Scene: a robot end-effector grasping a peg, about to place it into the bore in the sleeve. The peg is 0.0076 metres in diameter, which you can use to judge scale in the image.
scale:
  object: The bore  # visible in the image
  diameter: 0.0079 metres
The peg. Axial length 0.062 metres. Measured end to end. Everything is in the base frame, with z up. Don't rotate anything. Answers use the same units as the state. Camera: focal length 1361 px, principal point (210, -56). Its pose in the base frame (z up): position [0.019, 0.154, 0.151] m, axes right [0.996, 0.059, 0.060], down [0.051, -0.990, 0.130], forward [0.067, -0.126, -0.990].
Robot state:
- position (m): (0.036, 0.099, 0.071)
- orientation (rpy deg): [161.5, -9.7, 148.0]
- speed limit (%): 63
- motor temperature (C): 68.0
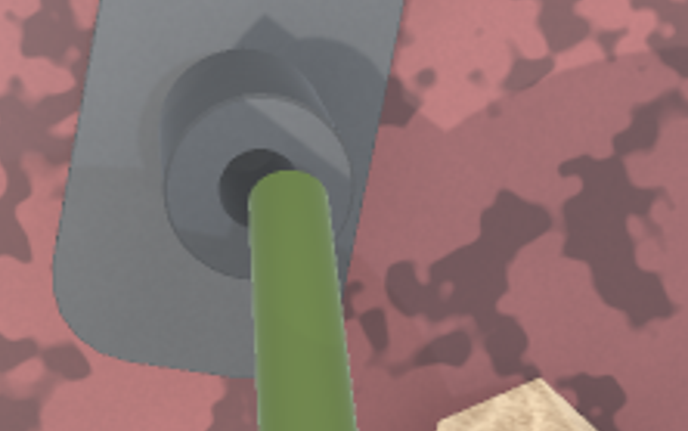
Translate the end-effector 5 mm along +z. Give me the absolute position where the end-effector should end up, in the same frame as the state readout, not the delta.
(0.036, 0.099, 0.076)
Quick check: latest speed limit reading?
63%
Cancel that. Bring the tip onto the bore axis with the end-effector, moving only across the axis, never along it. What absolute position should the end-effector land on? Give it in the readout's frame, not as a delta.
(0.033, 0.100, 0.071)
